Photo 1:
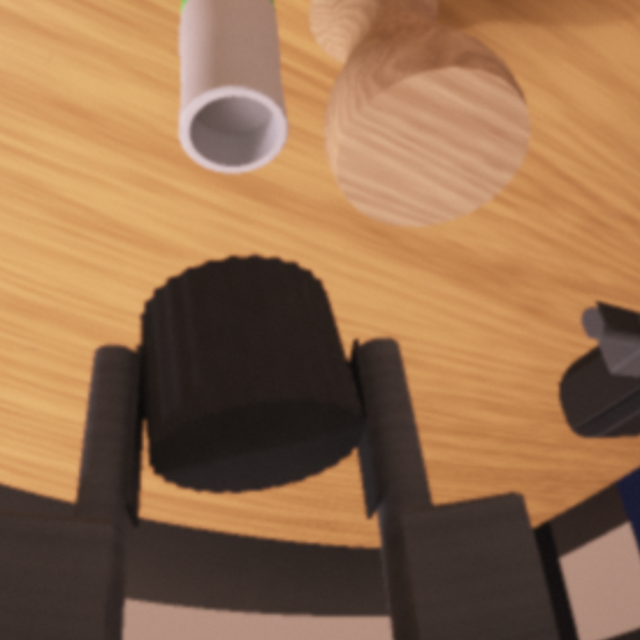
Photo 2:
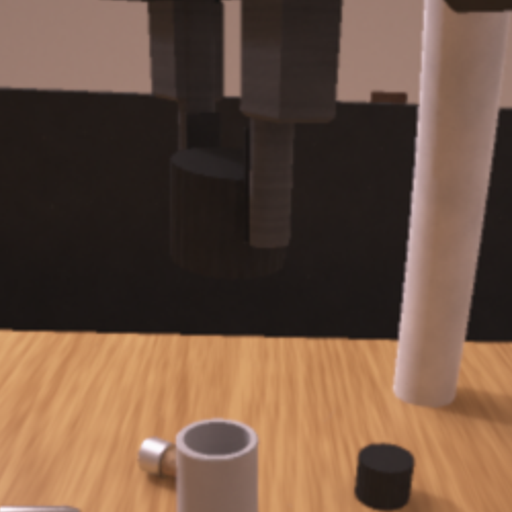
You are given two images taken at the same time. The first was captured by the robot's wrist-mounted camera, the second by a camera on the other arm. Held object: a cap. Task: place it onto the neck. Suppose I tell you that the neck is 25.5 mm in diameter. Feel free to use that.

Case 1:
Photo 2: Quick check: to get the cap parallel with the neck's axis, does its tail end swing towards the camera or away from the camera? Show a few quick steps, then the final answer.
If it were straight, the cap would be seen about 74° from end-on
It's seen about 69° from end-on
Its tail end leans 74 - 69 = 5° towards the camera, so its leading end points away from the camera
=> away

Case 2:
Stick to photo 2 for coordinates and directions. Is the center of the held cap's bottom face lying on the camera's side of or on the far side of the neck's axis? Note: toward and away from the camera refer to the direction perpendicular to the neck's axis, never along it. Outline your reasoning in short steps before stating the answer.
Photo 2: leading end at (227, 256), neck at (217, 438)
Photo 1: leading end at (235, 317), neck at (234, 132)
Let g be the gap along the axis, d the offset away from photo 2's camera, and s the offset to the right in photo 2
s ≈ 3.3 mm
In photo 2 it looks 49.9 mm out along the axis: 0.86 g + 0.5 d = 49.9
In photo 1 it looks -1.2 mm across the axis (right is positive): -0.88 d + 0.48 s = -1.2
Solving: g = 56.2 mm, d = 3.2 mm
=> far side

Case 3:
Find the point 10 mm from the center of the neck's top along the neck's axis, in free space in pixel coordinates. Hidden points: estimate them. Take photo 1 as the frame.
(235, 160)

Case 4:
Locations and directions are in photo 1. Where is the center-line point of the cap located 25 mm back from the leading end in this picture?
(258, 451)

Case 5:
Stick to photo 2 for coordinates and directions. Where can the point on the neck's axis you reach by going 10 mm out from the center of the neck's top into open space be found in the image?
(217, 409)

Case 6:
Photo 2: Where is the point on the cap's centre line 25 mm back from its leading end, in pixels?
(232, 163)

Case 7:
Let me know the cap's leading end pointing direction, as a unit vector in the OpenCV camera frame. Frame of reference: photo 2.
[-0.09, 0.83, 0.55]

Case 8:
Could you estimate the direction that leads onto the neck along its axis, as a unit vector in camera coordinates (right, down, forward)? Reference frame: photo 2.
[-0.04, 0.88, 0.47]

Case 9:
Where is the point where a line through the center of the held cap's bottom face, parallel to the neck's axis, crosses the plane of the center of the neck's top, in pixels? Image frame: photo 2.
(227, 432)

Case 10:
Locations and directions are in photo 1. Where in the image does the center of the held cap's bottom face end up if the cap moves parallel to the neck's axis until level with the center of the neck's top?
(227, 117)

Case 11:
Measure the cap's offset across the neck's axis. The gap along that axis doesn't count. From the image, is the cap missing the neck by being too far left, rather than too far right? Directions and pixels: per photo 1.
Yes

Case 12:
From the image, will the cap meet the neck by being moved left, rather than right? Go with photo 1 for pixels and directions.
No

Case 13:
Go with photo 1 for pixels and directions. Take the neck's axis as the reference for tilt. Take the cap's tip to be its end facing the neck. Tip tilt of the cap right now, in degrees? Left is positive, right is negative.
+6°

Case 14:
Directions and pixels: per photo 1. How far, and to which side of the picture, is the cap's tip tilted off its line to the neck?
6° to the left
